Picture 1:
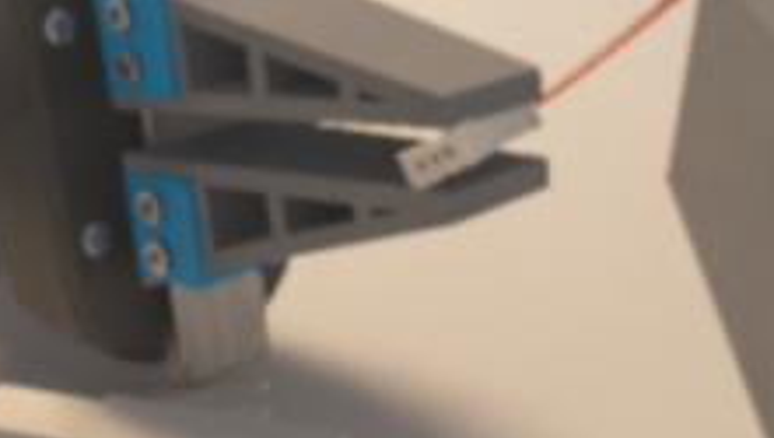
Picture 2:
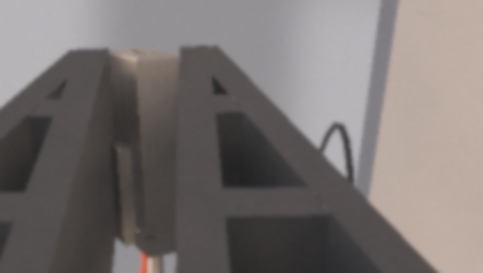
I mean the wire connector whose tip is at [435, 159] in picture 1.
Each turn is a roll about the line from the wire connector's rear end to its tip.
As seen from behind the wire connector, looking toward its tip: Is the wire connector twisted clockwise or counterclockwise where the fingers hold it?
Clockwise
